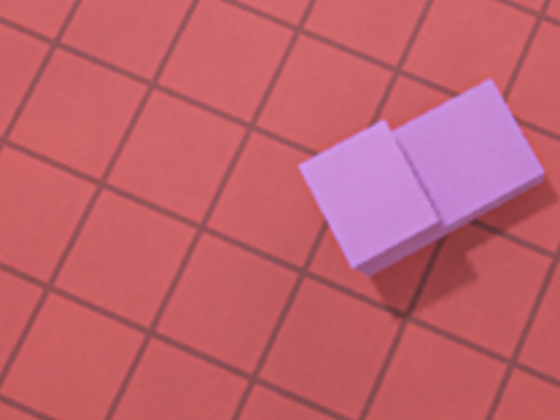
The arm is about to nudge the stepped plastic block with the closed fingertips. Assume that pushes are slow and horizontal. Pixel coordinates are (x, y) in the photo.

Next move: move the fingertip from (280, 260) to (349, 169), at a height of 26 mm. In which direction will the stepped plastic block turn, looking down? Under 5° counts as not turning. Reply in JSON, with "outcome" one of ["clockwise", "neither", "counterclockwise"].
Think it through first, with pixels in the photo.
In the photo, it goes mostly up.
The center of mass is at (412, 184). Projected to the push's height, it's at (408, 178).
The push's line passes left of the center of mass.
Pushing up, left of the center of mass, turns it clockwise.
Answer: {"outcome": "clockwise"}
